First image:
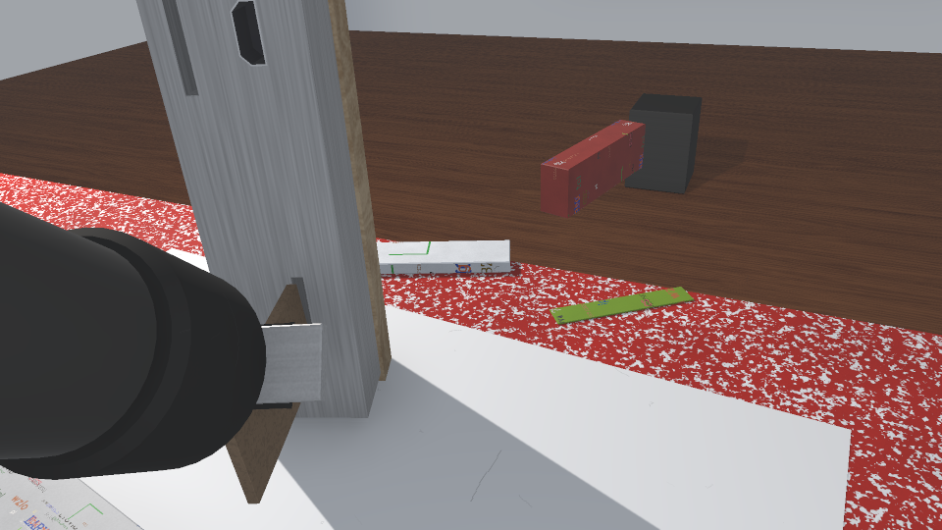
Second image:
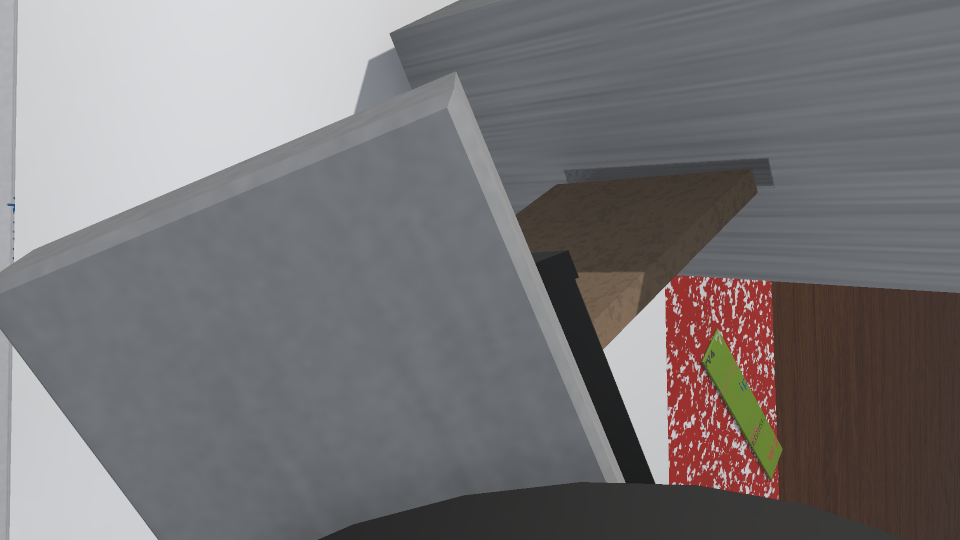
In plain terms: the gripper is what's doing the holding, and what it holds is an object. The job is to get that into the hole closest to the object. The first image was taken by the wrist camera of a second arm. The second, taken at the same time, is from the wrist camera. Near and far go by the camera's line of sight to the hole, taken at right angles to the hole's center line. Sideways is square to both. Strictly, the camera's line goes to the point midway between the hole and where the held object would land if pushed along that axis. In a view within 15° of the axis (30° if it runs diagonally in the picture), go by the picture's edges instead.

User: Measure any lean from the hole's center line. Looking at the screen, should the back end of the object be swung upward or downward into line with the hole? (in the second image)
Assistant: downward

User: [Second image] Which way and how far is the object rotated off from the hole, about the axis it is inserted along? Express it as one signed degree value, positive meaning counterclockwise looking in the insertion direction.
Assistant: +3°

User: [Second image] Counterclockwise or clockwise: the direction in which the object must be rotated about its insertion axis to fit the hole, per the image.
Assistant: clockwise
